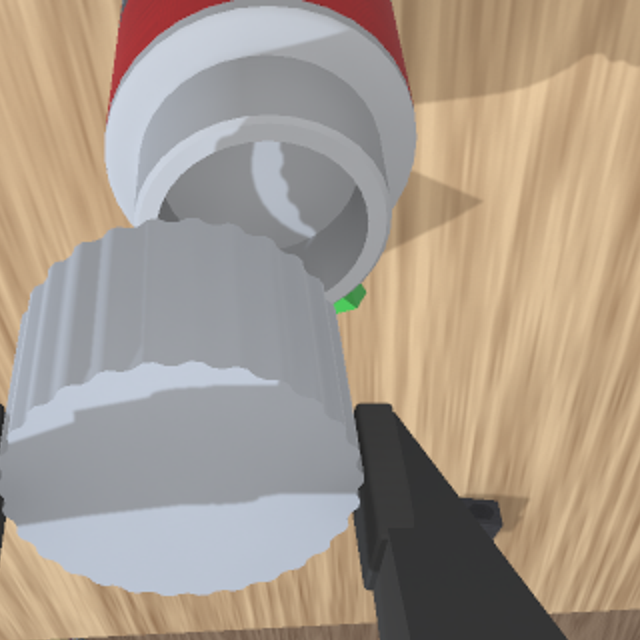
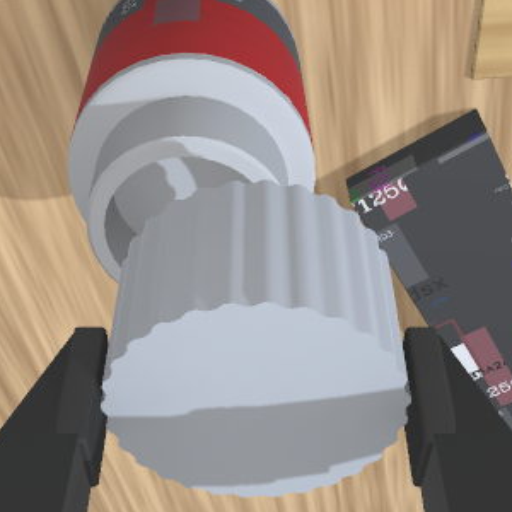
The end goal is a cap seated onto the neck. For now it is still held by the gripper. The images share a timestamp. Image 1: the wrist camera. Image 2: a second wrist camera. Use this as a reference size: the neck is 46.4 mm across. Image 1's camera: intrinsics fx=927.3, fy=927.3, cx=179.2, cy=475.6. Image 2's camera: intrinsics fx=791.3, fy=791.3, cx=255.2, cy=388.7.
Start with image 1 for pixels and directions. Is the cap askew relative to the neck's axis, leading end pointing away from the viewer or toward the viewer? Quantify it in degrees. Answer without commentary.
4° away
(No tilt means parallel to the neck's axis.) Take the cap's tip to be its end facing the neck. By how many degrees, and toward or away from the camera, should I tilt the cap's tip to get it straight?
4 degrees, toward the camera.
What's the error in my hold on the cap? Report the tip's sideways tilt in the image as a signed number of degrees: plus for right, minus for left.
-2°
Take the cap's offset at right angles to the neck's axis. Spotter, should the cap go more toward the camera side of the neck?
Yes
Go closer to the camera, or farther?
Closer.
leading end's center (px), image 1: (179,354)
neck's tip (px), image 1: (261,234)
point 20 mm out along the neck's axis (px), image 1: (264,311)
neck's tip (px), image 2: (190,233)
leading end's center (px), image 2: (255,293)
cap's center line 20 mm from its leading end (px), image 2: (255,368)
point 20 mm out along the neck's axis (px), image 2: (187,289)
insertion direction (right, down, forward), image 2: [-0.03, -0.72, 0.70]
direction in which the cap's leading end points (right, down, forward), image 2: [0.00, -0.76, 0.65]
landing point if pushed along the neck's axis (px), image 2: (252,218)
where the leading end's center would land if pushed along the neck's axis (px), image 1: (183,249)
